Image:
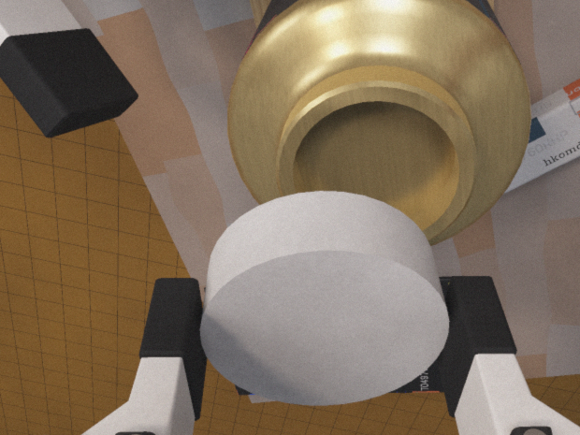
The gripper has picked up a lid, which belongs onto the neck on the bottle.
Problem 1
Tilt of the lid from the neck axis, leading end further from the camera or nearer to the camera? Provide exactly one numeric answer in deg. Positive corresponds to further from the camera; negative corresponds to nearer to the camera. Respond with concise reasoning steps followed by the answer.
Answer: Leading end at (321, 278)
10 mm back along its center line: (322, 308)
If it were straight, that would be at (318, 305)
The difference has a component of 3.0 px further from the camera
At about 3.05 px/mm, that's 3.0 / 3.05 = 1.0 mm
Its tail end leans asin(1.0 / 10) = 6° that way, so its leading end points nearer to the camera
So: -6
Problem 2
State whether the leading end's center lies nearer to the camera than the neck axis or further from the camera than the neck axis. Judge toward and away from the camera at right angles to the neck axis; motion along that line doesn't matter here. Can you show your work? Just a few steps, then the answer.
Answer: Leading end at (321, 278), neck at (374, 178)
Gap along the axis ≈ 20.2 mm
Pushed straight on, it lands at (326, 229)
Its miss has a component of 54.4 px further from the camera
Scale that way ≈ 3.09 px/mm
Offset = 54.4 / 3.09 = 17.6 mm
So: further
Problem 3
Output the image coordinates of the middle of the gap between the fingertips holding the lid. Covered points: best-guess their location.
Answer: (323, 313)
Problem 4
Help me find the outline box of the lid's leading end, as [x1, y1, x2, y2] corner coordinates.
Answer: [208, 190, 433, 345]
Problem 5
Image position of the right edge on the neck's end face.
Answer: (472, 183)
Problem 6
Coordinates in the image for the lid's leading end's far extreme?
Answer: (318, 345)
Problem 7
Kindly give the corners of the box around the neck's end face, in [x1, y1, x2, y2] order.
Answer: [279, 86, 473, 253]
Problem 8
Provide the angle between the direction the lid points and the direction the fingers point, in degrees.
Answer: 0
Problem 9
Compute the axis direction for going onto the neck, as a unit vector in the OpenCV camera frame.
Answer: [0.09, -0.60, 0.80]
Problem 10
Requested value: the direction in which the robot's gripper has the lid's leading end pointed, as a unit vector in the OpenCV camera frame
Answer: [-0.02, -0.67, 0.74]
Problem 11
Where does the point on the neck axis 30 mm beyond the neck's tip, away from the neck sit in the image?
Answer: (374, 250)
